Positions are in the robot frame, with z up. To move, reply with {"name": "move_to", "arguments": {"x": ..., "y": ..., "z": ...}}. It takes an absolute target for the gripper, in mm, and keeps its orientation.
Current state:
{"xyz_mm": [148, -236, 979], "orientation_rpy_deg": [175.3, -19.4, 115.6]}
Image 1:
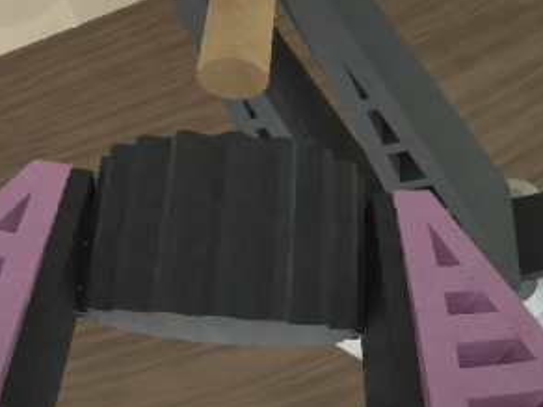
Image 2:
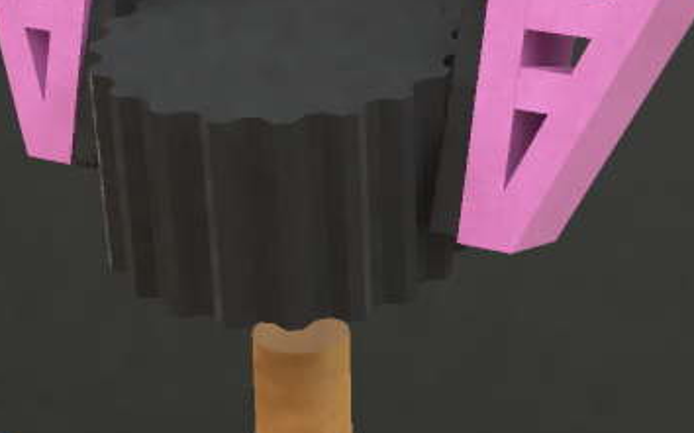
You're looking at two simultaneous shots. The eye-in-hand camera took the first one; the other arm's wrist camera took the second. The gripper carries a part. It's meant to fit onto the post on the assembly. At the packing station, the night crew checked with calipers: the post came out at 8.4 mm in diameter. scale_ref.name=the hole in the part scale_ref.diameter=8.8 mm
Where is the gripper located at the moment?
[148, -236, 979]
